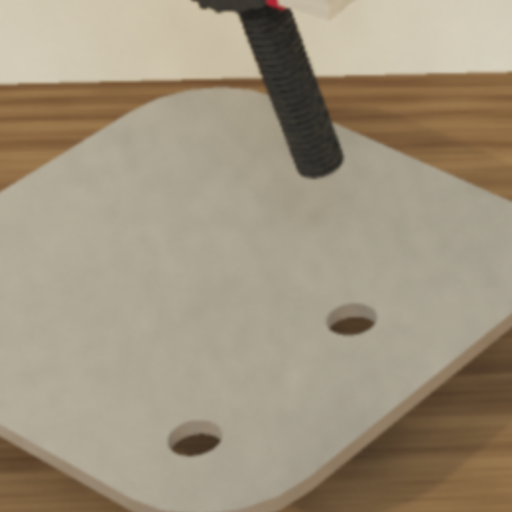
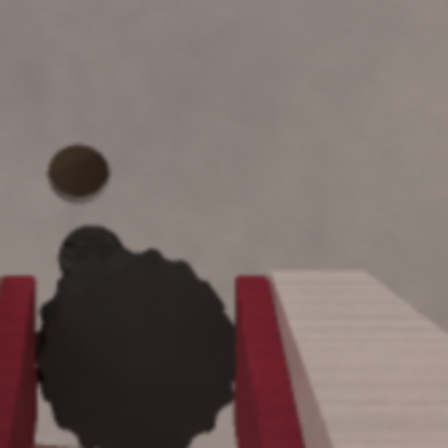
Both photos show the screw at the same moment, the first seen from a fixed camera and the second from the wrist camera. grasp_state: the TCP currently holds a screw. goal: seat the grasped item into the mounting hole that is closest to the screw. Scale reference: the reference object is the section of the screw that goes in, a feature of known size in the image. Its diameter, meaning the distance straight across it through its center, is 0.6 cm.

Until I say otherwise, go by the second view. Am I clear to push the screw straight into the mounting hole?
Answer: No. Swing the screw's rear end 7° left and 9° away from the camera, pivoting on its leading end. Move the screw 1.8 mm left. Then guide it straight in.
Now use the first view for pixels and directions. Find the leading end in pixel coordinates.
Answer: [321, 164]
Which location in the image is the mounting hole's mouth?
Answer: [351, 319]
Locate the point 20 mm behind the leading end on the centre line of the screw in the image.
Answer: [271, 30]
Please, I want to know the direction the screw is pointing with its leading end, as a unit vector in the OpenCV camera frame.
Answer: [0.16, 0.78, 0.61]
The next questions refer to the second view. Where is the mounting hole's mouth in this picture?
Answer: [78, 174]
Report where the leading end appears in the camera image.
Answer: [90, 256]
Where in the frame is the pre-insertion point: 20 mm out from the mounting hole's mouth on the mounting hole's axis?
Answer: [71, 244]
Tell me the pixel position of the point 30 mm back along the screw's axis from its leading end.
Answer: [134, 352]
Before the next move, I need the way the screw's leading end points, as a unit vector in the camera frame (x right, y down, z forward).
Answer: [-0.13, -0.13, 0.98]
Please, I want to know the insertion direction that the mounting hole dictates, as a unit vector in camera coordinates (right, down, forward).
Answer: [0.00, -0.26, 0.97]
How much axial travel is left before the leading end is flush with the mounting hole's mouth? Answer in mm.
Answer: 23.3 mm
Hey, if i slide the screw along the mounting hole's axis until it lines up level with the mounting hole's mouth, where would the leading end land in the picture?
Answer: [96, 172]
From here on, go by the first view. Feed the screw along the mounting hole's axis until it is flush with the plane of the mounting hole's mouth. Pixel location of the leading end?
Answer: [338, 315]
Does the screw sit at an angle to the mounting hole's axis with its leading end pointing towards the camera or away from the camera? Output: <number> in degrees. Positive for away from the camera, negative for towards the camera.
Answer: 1
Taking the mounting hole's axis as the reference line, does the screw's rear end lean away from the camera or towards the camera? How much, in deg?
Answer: Towards, 1°
